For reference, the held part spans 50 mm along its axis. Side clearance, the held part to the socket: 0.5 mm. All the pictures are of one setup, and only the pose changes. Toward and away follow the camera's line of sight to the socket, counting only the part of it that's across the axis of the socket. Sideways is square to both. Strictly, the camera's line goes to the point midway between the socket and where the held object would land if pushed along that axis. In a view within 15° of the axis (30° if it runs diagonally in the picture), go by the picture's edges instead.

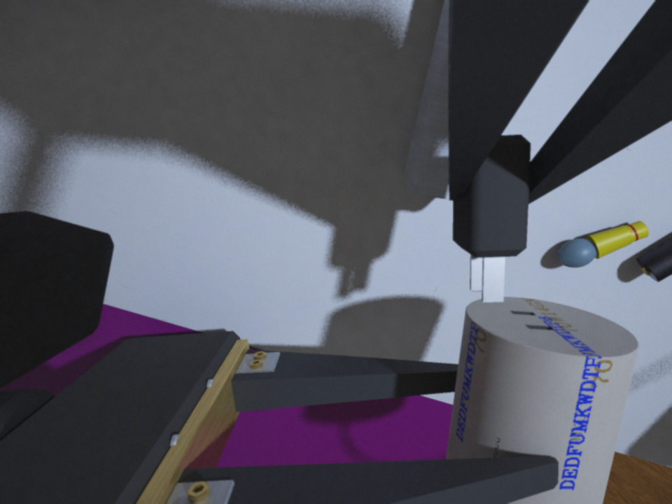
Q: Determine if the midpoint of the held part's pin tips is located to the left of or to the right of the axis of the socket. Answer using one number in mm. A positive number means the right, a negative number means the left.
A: -14.6
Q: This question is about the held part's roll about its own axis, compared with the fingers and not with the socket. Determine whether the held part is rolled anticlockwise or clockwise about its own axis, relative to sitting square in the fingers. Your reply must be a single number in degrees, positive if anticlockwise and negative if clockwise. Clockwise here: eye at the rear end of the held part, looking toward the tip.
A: -0.1
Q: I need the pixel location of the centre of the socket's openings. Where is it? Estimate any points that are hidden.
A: (530, 319)

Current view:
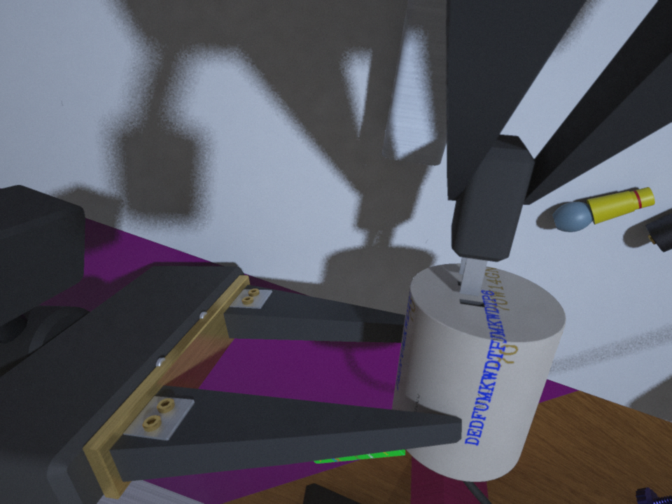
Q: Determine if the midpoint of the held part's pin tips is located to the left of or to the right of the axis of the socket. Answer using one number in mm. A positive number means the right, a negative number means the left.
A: -1.4
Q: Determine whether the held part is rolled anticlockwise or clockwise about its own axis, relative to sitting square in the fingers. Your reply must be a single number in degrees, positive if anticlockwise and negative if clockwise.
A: -11.3
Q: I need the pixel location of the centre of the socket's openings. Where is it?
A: (470, 293)

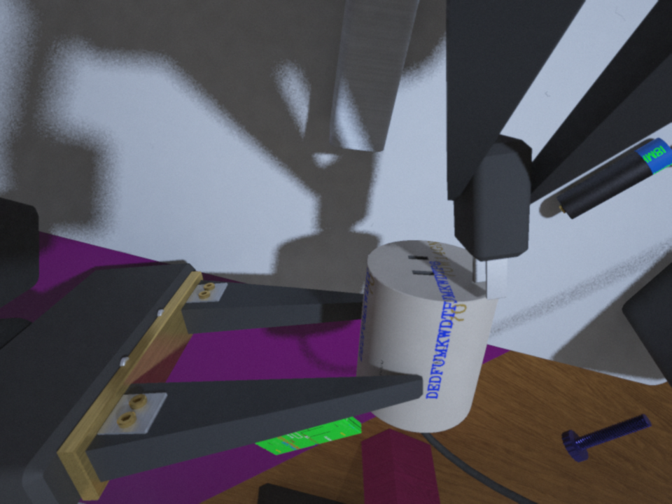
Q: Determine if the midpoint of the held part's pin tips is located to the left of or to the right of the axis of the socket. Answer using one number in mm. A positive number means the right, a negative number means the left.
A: +24.9
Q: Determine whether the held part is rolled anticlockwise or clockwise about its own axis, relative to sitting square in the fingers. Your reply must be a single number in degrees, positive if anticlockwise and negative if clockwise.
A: +3.6
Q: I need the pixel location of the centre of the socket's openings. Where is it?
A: (420, 265)

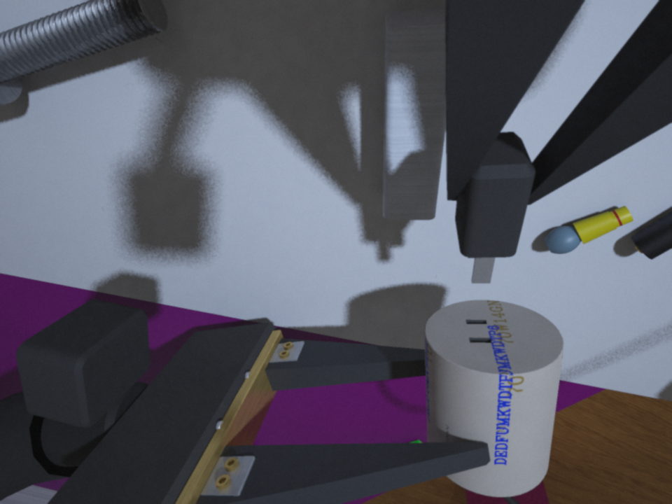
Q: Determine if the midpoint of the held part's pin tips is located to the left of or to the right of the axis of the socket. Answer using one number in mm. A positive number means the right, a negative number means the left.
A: -0.7
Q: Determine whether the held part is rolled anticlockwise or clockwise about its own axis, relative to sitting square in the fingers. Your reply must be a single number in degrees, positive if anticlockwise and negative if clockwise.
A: -3.2
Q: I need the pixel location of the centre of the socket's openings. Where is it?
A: (478, 330)
